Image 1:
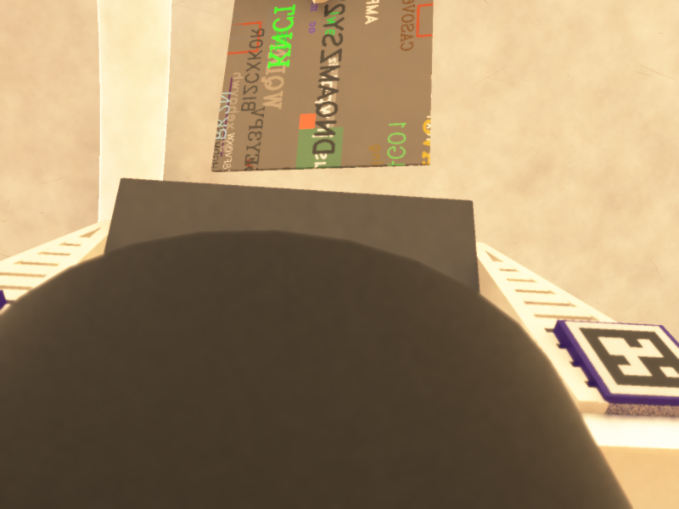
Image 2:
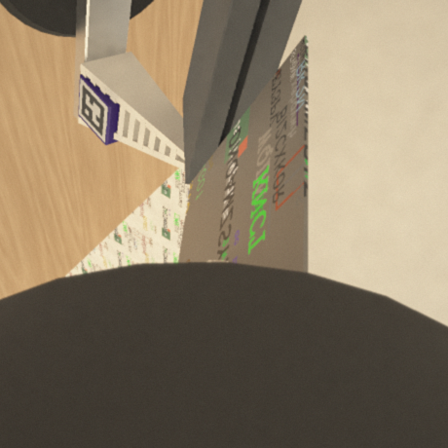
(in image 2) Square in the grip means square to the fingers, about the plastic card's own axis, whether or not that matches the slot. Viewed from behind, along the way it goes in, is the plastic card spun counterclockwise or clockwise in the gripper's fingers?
clockwise
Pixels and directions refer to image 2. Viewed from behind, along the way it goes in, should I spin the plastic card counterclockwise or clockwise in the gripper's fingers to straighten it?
counterclockwise
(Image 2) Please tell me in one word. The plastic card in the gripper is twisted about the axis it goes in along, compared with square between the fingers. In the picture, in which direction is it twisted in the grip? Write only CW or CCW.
CW
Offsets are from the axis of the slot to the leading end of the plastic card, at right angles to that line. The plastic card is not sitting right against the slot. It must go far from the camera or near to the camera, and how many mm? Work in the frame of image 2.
Near to the camera, by 6.0 mm.
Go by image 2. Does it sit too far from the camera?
Yes.
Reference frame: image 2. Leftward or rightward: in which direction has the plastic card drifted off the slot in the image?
Leftward
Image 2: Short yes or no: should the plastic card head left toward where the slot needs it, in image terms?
No
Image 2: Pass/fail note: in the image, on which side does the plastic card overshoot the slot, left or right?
Left
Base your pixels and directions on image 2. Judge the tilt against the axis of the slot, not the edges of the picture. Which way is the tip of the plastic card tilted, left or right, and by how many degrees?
Right, 8 degrees
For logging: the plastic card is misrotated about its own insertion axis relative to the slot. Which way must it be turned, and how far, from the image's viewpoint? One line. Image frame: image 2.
counterclockwise 16 degrees
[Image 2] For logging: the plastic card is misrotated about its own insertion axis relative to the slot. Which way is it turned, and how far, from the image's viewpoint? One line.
clockwise 16 degrees
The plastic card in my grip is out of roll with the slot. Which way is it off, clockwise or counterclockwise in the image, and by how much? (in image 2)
Clockwise, by 16°.
